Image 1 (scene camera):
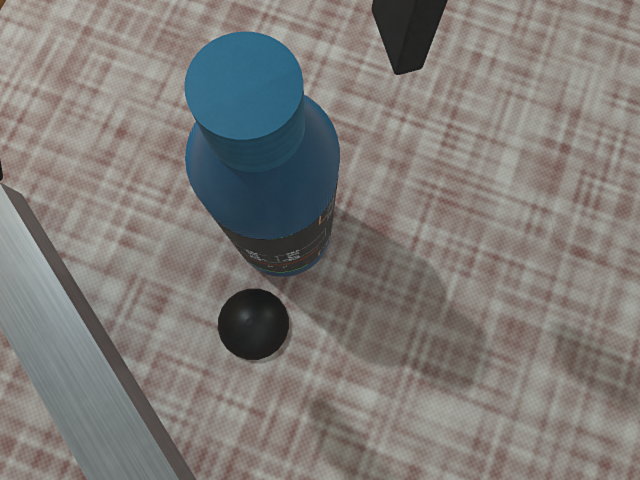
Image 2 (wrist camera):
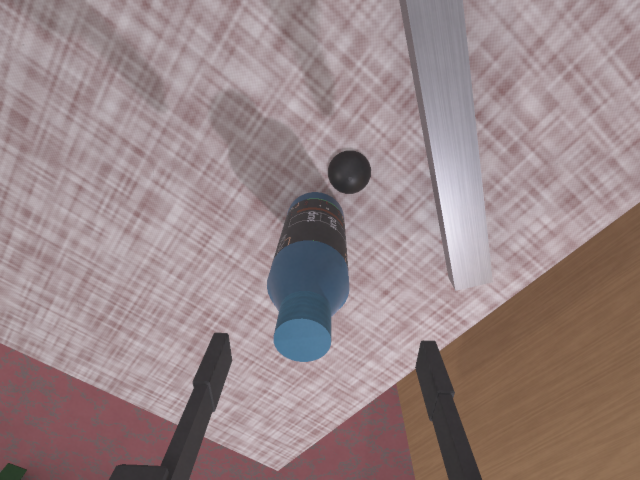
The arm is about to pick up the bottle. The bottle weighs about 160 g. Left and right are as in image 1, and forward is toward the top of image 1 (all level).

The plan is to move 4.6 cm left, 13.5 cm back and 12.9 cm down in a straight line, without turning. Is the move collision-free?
Yes
